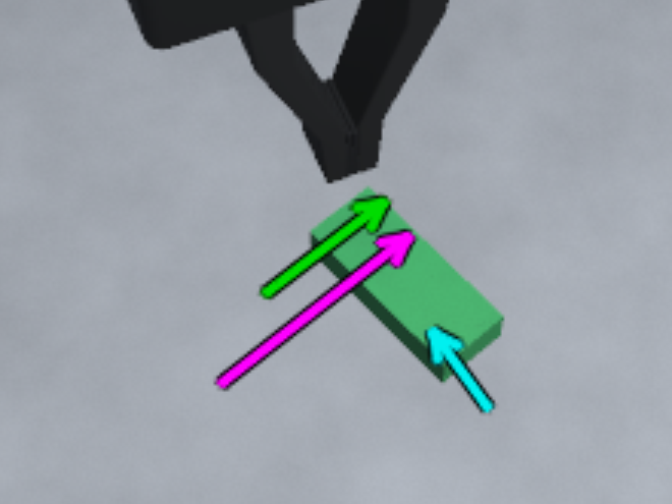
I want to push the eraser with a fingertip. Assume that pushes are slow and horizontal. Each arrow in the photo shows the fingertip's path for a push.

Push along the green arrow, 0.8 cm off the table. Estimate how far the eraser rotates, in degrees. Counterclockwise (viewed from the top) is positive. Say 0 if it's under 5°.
-50
